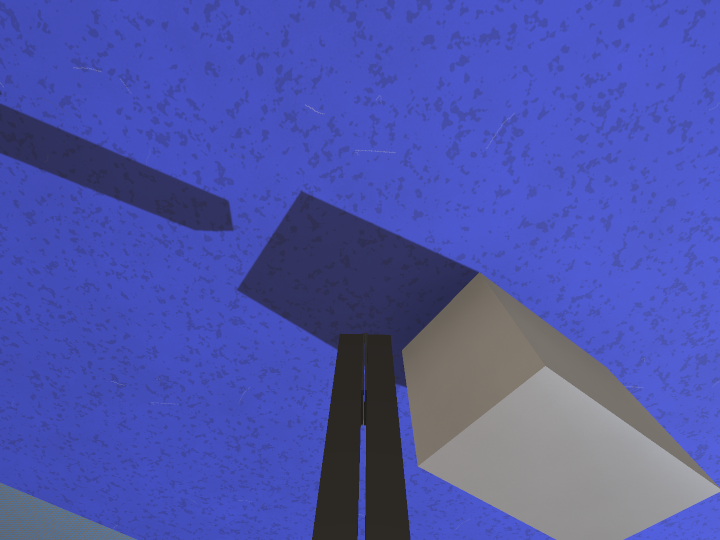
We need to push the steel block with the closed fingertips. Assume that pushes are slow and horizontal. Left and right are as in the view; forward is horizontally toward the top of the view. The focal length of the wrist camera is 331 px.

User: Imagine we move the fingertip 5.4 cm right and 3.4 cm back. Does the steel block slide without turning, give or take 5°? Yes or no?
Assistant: Yes
